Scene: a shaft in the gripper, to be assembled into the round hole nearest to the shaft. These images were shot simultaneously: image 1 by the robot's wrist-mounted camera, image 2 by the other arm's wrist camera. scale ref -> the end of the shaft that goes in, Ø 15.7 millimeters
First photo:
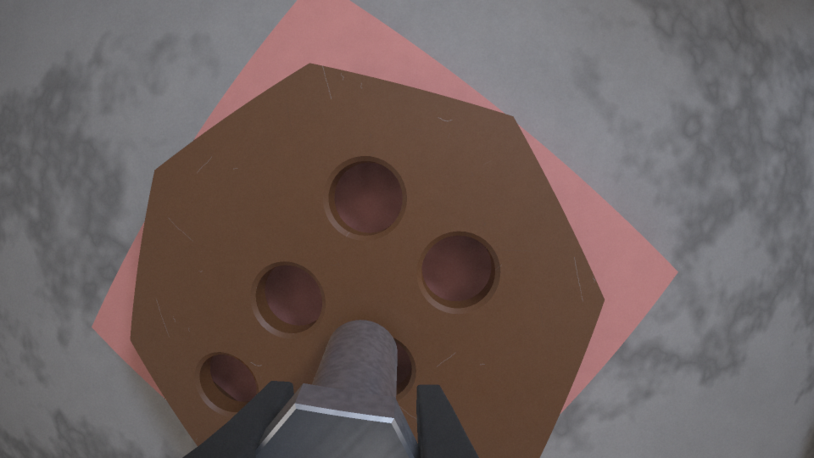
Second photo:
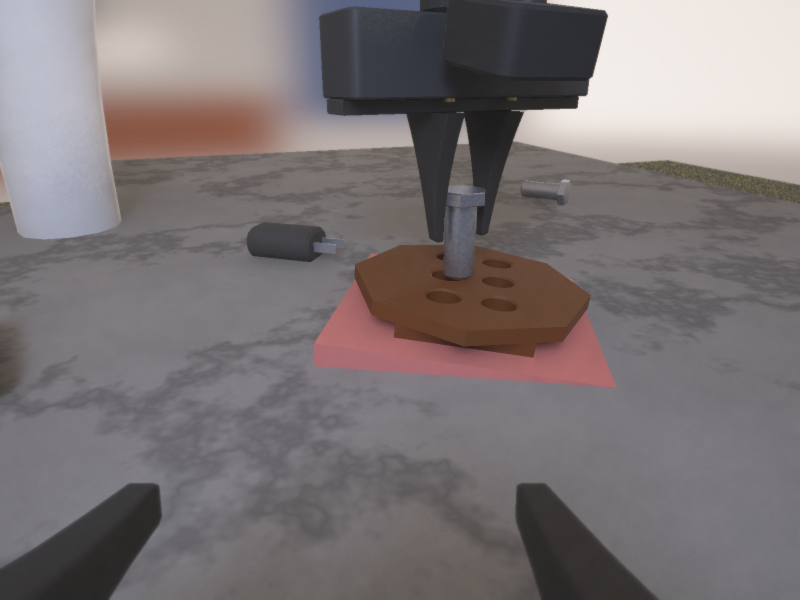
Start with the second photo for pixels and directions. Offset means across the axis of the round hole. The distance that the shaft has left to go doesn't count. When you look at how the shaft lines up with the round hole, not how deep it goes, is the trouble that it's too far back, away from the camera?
No
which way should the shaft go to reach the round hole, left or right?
left
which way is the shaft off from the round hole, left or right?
right
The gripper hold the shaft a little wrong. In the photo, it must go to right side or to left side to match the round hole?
Left side
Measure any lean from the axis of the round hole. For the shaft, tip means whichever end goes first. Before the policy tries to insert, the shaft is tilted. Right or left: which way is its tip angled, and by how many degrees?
Right, 5 degrees
